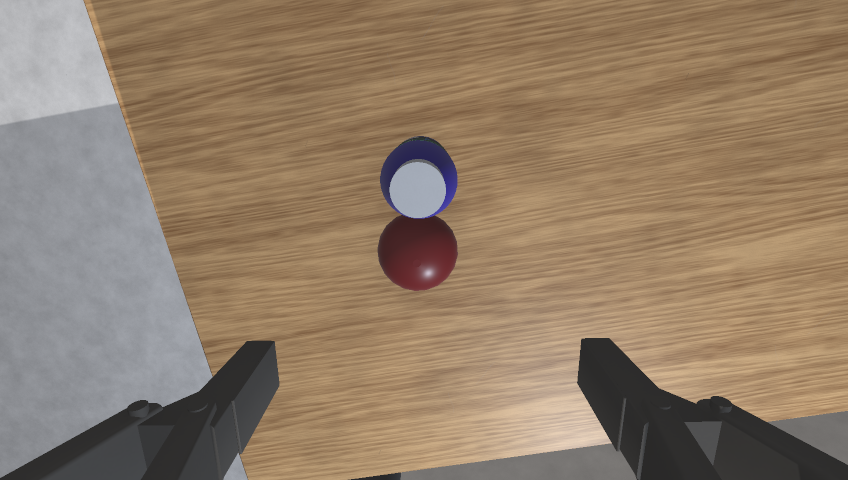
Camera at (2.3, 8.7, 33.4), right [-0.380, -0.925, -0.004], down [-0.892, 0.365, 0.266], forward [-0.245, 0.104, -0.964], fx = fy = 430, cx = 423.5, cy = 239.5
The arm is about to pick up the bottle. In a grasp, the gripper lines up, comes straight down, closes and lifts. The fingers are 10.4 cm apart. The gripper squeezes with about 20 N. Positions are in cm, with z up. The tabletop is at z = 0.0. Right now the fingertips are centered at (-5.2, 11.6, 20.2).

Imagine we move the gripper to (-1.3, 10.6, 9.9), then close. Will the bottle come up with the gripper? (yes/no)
yes

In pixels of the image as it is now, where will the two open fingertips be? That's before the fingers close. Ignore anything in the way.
(324, 197) and (512, 195)
